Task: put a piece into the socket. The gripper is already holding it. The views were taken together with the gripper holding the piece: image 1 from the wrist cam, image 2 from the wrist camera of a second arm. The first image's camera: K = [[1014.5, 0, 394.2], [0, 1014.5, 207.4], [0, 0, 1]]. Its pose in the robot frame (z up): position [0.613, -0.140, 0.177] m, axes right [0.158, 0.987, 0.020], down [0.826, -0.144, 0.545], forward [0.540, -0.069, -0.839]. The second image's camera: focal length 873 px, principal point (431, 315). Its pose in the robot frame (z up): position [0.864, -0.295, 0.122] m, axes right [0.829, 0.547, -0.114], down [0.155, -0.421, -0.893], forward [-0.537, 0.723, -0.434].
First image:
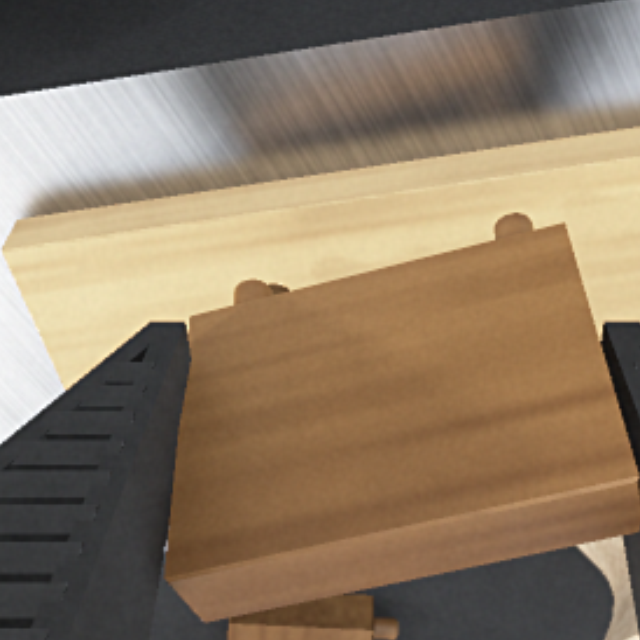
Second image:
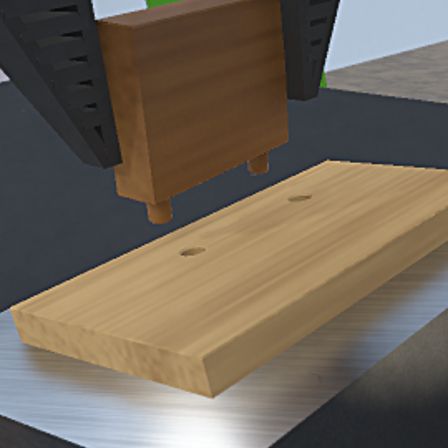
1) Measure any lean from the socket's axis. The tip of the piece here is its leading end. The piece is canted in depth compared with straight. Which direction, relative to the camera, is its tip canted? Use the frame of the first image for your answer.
Toward the camera
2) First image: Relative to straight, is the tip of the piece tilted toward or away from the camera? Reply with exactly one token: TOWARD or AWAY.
TOWARD
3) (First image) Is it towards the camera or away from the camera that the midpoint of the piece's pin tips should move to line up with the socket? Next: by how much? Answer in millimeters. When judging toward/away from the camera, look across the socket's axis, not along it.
away, 9.8 mm
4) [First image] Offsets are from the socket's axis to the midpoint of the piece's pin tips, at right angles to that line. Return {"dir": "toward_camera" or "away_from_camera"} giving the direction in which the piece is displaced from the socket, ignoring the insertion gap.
{"dir": "toward_camera"}
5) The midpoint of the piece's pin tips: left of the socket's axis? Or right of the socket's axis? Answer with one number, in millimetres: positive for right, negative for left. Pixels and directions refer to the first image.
-2.3
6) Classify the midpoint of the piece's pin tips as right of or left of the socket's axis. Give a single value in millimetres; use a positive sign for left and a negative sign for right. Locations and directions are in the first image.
2.3
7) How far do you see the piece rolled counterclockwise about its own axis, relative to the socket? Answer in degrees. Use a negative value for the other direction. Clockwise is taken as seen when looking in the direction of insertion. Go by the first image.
7
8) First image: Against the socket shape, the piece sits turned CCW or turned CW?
CCW
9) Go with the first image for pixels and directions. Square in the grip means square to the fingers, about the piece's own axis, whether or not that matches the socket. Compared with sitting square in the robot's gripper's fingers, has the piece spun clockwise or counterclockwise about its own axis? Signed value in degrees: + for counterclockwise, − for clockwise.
16
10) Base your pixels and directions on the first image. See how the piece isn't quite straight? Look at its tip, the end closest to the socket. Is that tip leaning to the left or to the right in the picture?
Left
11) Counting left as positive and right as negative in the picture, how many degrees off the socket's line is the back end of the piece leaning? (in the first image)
-3°
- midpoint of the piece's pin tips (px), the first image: (380, 257)
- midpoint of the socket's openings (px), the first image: (397, 283)
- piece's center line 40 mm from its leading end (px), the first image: (403, 508)
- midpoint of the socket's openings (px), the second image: (249, 222)
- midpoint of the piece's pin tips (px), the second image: (213, 194)
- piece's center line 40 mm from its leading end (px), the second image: (198, 30)
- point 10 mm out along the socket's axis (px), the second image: (241, 183)
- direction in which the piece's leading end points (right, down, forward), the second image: [-0.04, 0.87, 0.50]
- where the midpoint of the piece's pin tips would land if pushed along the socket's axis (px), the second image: (219, 219)
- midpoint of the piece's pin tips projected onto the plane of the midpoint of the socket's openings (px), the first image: (380, 230)
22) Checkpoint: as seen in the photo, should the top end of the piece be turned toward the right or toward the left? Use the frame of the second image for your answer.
left
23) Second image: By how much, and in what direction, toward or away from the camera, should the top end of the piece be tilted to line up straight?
6° away from the camera
